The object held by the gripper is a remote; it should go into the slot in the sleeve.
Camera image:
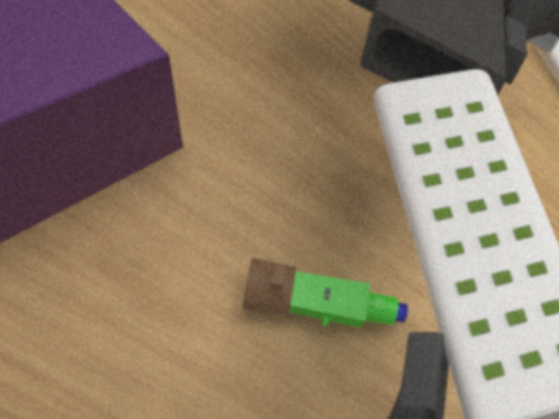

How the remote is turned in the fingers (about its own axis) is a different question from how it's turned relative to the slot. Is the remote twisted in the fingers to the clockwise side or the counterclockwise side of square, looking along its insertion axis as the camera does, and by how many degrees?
the clockwise side, 2 degrees

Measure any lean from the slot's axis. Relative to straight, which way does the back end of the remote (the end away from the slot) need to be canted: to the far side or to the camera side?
Camera side

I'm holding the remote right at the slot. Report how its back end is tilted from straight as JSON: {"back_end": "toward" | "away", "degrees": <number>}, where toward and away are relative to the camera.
{"back_end": "away", "degrees": 5}

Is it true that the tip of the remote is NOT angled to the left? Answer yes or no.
no

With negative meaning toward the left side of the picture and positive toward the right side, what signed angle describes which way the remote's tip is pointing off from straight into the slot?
-17°

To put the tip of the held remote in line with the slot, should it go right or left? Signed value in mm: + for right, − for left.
-0.2

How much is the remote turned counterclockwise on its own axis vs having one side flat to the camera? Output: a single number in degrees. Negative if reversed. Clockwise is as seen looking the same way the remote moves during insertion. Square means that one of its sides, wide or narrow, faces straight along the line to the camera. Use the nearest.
-9

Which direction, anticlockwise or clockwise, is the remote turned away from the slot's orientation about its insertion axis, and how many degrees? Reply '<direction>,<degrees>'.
anticlockwise,29

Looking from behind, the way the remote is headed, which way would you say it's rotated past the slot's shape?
Counterclockwise.

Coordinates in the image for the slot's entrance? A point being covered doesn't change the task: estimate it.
x=434, y=72

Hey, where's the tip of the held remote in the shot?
x=433, y=93

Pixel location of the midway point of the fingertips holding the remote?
x=529, y=346

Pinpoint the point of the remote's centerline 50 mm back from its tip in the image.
x=475, y=213

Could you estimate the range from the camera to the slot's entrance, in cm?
20.2 cm

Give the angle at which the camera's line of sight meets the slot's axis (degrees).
31°

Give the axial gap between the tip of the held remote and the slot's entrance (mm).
12.1 mm

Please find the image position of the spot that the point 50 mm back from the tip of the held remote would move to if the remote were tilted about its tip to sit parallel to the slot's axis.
x=423, y=200

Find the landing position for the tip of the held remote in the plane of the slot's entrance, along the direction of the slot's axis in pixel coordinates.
x=435, y=72

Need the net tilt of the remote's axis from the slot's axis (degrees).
18°
